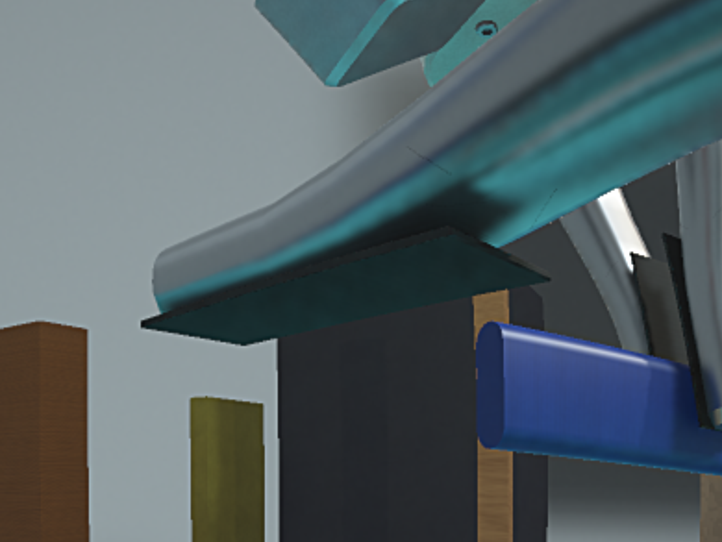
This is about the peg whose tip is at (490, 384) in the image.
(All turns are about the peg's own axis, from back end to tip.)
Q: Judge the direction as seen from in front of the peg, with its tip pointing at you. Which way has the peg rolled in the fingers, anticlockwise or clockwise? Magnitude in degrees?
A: clockwise, 9°

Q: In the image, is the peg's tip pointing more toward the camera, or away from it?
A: toward
